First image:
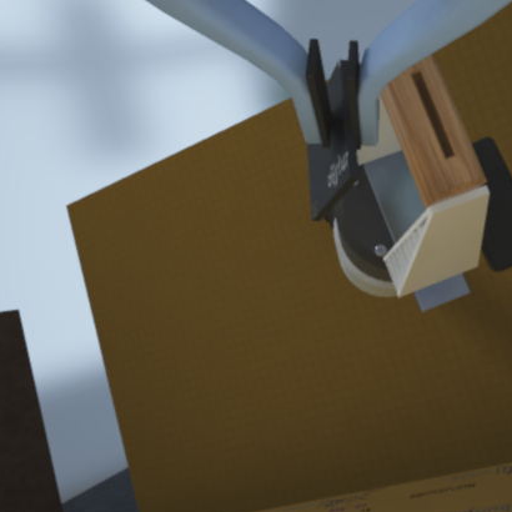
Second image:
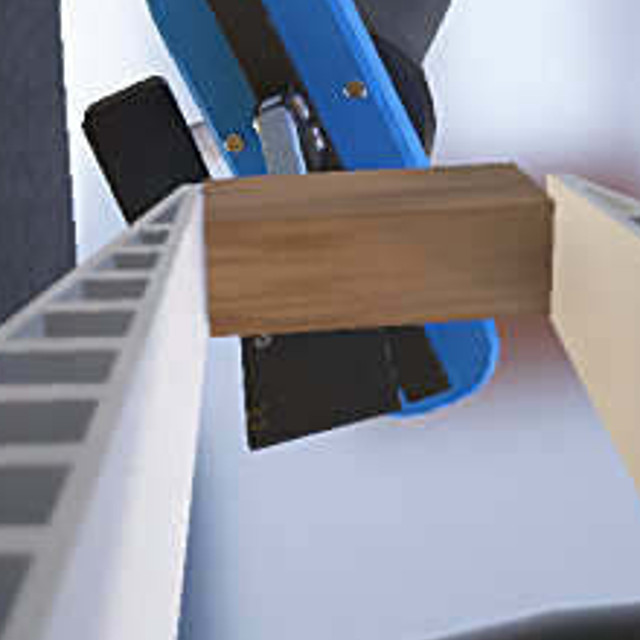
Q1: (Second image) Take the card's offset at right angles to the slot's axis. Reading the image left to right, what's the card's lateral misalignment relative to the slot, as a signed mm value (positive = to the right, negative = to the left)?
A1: -14 mm

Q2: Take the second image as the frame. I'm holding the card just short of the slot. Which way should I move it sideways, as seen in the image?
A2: Right.

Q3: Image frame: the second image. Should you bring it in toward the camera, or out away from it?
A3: In toward the camera

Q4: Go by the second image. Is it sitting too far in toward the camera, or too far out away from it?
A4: Too far out away from it

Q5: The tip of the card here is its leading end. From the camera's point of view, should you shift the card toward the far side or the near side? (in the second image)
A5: The near side

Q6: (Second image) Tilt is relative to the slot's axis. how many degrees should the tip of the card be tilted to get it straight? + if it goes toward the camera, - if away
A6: +16°

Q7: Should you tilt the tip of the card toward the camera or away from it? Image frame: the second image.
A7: toward
